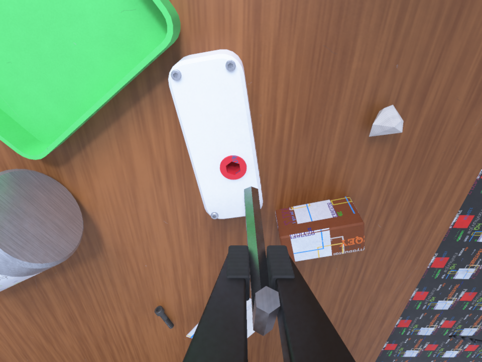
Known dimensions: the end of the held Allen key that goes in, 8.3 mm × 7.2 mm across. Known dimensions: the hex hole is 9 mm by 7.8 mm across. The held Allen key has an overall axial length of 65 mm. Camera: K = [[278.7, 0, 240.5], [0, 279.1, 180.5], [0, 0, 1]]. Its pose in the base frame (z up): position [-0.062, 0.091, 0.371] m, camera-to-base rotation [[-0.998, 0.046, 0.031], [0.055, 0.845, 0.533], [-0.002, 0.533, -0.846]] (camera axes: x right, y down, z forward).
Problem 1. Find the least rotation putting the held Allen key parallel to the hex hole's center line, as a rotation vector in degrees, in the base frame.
[16, 2, 0]
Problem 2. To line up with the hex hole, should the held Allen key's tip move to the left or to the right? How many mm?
left, 9.4 mm
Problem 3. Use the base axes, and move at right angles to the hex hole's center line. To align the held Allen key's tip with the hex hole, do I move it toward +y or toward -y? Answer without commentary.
-y
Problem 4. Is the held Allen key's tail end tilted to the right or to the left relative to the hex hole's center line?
right
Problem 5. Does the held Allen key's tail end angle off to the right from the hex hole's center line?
yes
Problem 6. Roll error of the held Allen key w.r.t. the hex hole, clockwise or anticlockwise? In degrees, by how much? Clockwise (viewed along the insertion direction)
clockwise, 9°
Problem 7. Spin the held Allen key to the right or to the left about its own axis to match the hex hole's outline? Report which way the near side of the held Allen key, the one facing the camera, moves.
left
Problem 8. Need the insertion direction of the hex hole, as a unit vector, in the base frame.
[0.00, 0.00, -1.00]
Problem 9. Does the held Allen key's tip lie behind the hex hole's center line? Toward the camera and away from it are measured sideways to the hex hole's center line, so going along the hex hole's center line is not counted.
yes
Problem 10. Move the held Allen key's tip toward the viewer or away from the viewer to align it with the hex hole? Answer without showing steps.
toward
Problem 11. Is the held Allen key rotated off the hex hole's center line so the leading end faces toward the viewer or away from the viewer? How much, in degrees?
toward, 16°
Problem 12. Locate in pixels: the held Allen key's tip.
(250, 190)
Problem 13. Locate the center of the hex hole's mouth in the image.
(233, 168)
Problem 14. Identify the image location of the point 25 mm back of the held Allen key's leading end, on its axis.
(254, 233)
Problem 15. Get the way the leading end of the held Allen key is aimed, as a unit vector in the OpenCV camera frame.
[-0.05, -0.74, 0.67]
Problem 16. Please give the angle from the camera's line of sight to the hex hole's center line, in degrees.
30°
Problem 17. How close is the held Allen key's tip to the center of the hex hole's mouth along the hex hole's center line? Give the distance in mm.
19.9 mm
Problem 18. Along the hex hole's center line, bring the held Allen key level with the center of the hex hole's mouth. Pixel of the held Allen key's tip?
(249, 171)
